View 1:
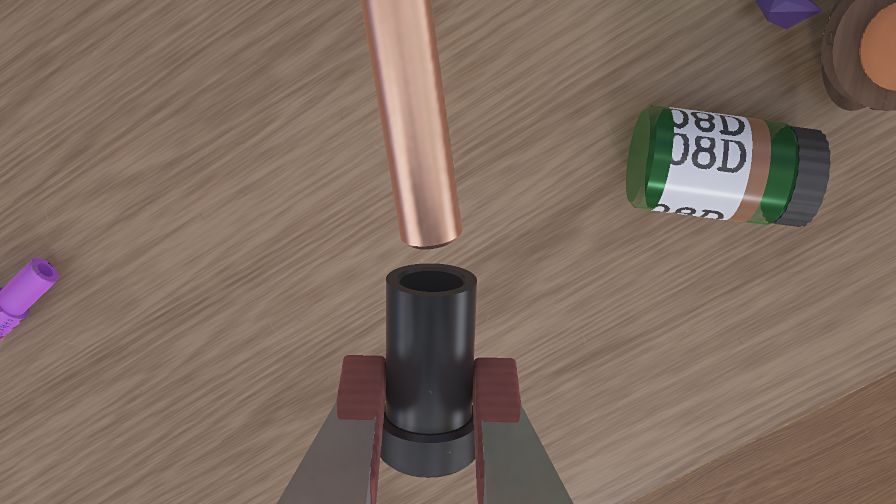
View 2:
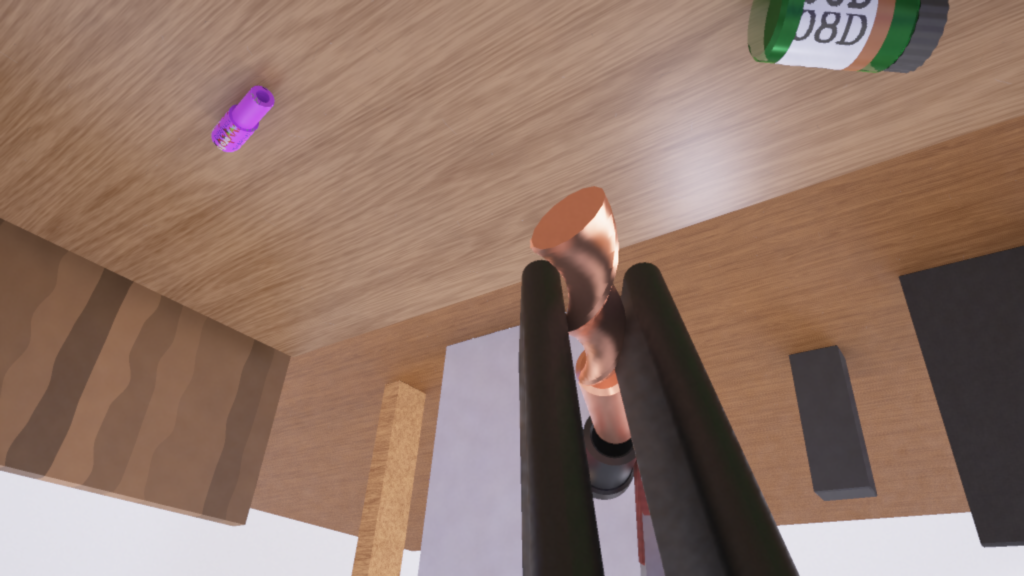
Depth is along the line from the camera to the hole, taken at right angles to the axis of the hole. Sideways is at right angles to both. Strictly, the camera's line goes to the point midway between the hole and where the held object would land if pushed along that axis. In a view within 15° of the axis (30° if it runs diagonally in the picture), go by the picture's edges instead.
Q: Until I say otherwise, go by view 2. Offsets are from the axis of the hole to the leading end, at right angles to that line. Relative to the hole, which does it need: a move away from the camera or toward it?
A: toward
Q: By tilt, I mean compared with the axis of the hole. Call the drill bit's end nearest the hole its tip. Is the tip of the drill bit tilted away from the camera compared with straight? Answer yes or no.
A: yes
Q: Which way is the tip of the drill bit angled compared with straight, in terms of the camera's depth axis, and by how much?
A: Away from the camera, 8°
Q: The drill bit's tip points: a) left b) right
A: b
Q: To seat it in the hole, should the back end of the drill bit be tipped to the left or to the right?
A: right
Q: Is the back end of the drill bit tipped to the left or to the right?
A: left
